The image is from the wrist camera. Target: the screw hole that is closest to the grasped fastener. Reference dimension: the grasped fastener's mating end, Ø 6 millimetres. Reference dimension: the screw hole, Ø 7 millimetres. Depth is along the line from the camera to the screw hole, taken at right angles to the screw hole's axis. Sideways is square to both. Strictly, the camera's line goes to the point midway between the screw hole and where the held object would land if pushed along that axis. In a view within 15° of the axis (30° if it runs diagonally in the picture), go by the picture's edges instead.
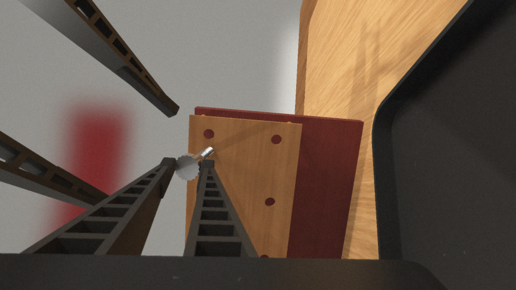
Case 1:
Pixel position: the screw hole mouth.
x=208, y=134
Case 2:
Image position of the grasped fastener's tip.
x=210, y=151
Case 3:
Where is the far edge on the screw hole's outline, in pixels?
x=206, y=138
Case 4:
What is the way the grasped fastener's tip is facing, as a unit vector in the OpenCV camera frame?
[0.17, -0.21, 0.96]
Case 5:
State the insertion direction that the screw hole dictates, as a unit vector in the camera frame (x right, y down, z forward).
[0.00, -0.25, 0.97]
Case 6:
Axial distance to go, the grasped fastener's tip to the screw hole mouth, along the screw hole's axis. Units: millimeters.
Can't tell exactly when looking along the axis: probably 0 to 6 mm. A look from the side would help.
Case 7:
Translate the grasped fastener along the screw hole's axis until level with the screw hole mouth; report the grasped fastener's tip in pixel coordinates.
x=210, y=150
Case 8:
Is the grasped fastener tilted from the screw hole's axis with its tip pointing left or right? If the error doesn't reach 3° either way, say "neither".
Right
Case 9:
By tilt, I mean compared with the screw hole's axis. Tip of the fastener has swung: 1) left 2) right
2
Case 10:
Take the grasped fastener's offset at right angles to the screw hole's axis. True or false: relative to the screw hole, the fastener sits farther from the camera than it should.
True
